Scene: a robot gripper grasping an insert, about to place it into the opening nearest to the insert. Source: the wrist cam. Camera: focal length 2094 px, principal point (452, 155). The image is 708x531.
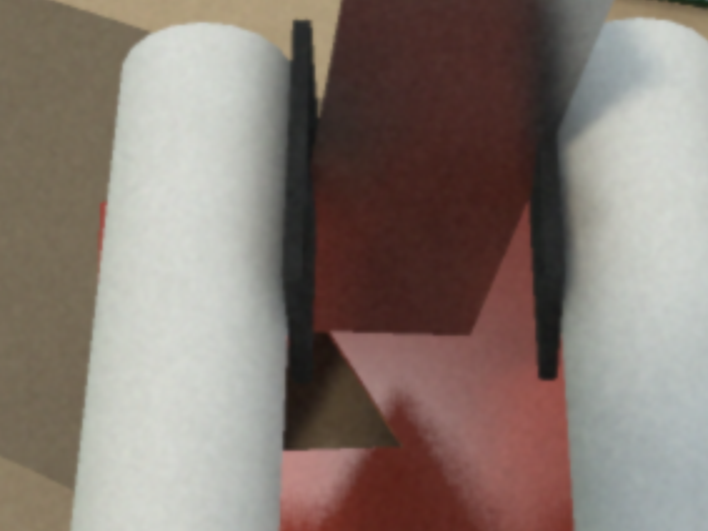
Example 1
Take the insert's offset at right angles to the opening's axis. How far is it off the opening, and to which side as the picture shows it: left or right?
7 mm to the right
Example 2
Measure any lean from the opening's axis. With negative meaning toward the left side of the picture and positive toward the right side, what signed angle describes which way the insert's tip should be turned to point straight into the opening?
+7.4°
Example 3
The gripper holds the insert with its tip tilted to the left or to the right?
The tip is tilted to the left.
